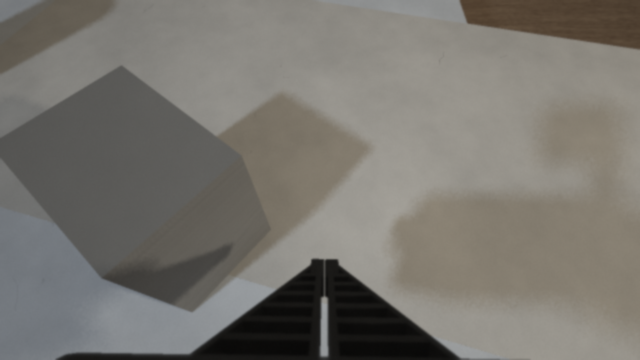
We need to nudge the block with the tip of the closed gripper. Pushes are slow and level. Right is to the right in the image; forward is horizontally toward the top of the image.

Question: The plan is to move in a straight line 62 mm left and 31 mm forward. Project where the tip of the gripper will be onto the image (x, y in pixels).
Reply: (188, 201)

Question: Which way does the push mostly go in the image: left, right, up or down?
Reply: left

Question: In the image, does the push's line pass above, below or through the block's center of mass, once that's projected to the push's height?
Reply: Through it

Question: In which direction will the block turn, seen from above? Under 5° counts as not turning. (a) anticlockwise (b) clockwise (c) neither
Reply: c

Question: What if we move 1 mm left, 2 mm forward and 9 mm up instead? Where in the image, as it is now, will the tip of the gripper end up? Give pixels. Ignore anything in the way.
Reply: (322, 255)

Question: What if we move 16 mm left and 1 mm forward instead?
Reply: (284, 266)
